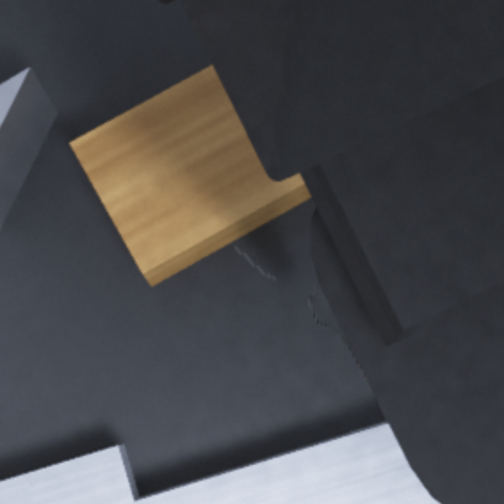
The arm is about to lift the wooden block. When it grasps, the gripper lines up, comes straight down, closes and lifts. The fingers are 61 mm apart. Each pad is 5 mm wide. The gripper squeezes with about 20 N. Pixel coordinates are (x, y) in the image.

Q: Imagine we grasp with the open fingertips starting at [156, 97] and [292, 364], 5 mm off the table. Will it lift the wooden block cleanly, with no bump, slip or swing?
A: Yes
